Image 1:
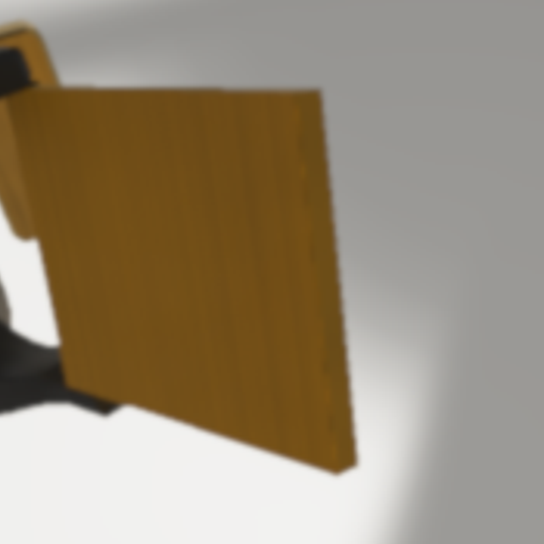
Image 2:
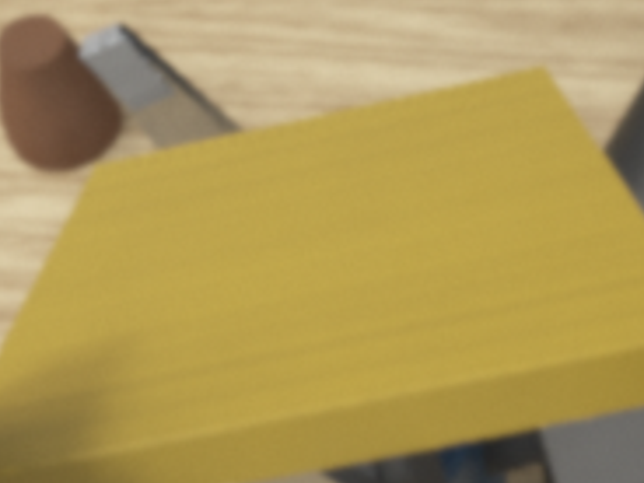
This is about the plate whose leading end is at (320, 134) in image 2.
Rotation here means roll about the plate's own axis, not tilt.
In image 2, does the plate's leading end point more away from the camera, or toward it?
away
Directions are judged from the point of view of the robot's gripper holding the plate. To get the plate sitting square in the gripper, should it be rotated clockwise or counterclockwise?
clockwise
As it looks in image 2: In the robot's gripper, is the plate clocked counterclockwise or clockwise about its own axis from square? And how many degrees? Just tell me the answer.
counterclockwise, 13 deg
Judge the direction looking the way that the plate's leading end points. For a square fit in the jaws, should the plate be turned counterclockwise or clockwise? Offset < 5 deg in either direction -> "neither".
clockwise
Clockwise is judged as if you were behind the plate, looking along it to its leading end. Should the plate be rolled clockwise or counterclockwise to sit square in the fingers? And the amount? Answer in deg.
clockwise, 13 deg
